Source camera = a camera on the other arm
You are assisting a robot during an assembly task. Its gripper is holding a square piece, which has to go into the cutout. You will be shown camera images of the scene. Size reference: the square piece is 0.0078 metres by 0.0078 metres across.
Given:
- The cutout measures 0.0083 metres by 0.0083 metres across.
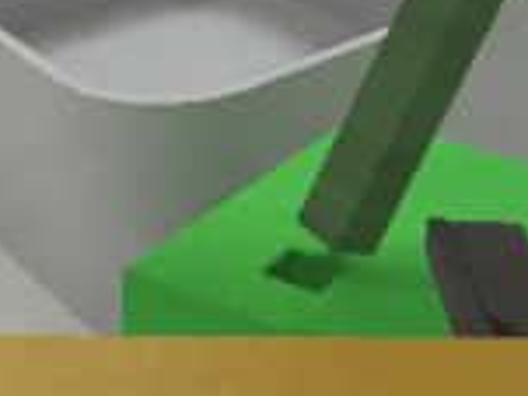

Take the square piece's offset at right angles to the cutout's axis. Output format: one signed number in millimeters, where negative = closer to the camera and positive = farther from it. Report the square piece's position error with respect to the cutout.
2.4
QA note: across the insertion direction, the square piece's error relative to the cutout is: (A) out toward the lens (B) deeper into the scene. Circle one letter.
B
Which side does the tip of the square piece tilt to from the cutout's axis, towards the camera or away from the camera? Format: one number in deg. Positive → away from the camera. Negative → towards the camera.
-13
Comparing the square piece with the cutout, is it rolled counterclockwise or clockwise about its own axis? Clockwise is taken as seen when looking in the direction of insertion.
Clockwise
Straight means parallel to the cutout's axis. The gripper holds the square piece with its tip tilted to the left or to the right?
The tip is tilted to the left.
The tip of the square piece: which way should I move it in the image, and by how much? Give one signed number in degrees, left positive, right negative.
-20°
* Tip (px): (333, 239)
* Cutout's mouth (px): (304, 268)
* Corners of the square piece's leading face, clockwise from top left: (299, 224), (332, 230), (367, 255), (334, 250)
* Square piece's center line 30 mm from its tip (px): (442, 21)
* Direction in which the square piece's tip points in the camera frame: [-0.41, 0.87, 0.28]
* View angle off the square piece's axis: 77°
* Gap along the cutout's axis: 3.1 mm
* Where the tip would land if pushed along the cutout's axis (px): (331, 261)
